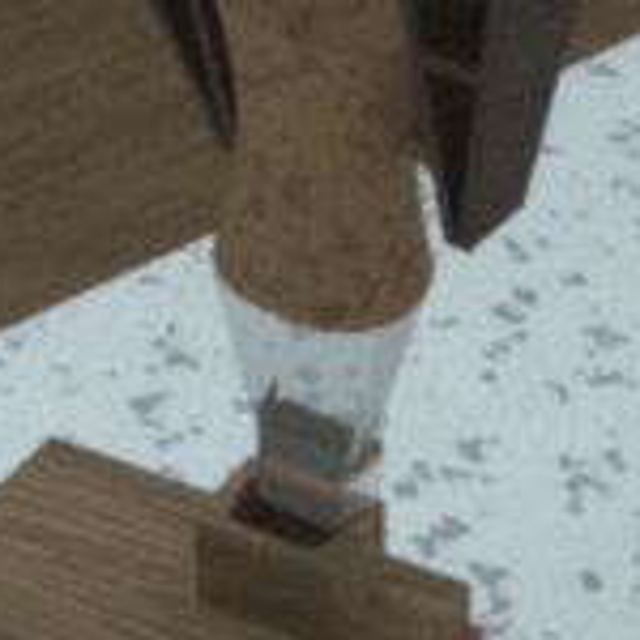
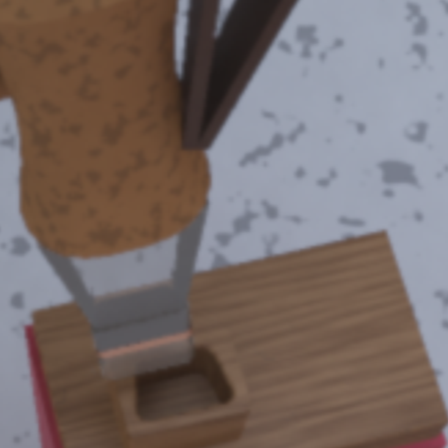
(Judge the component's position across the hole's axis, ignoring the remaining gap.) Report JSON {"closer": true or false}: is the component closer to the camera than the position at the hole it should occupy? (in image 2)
{"closer": false}
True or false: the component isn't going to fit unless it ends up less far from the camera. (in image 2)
True
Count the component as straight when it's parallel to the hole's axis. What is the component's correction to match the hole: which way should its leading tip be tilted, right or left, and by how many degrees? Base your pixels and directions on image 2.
Left, 8.8 degrees
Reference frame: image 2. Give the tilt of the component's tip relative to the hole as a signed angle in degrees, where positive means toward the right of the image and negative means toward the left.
+8.8°
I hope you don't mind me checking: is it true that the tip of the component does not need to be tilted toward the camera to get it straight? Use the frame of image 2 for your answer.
Yes
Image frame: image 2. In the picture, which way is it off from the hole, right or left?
left
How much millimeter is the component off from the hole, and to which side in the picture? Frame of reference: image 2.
6 mm to the left
